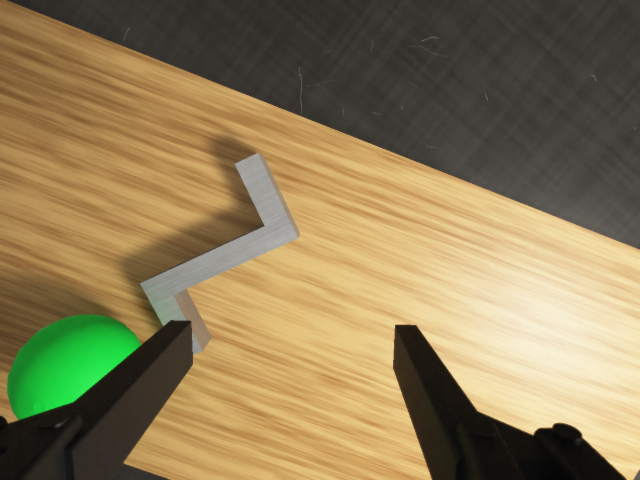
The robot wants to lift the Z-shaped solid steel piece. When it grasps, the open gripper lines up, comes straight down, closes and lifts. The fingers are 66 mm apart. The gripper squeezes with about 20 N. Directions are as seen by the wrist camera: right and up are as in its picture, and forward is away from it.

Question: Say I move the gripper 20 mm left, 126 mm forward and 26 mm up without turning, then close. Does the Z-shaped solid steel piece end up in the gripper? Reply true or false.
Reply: false

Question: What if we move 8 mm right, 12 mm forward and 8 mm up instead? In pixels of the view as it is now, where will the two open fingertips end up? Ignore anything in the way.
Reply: (224, 311) and (408, 314)

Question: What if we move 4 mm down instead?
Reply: (192, 356) and (393, 360)

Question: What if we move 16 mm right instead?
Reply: (241, 343) and (443, 347)

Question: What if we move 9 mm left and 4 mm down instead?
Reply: (166, 355) and (367, 359)
